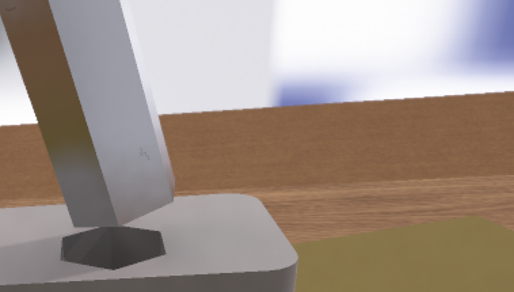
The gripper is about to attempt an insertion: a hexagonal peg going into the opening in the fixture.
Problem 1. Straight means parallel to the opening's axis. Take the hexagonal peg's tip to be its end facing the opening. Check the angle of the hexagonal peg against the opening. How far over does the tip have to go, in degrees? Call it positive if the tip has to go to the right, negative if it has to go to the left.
-14°
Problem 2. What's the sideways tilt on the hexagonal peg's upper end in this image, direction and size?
Left, 14°
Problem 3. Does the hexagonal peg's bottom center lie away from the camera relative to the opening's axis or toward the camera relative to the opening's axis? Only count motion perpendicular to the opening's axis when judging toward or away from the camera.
Away
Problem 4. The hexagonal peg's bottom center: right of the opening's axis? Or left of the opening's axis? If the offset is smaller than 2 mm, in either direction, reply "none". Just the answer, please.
Right
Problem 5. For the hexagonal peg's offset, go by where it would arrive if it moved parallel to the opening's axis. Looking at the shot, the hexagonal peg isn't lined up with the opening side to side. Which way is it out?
Right
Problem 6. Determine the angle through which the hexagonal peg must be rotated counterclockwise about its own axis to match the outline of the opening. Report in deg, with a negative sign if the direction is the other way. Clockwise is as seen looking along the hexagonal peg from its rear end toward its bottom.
+8
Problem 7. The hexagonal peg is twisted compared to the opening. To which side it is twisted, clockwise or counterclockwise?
Clockwise
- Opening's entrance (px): (111, 245)
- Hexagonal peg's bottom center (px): (125, 204)
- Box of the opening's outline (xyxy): [60, 225, 165, 268]
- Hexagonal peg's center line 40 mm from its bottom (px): (79, 53)
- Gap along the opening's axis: 10.8 mm
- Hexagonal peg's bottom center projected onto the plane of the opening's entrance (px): (126, 241)
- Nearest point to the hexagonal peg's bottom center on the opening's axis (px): (110, 208)
